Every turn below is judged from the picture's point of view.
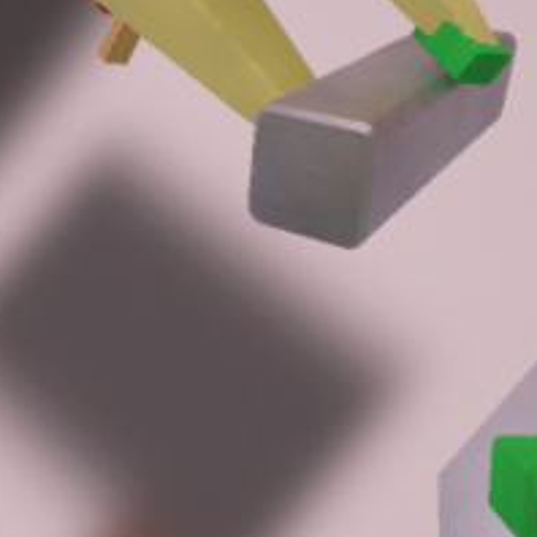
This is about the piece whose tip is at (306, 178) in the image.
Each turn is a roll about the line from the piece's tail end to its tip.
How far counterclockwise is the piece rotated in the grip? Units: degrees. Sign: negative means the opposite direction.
29
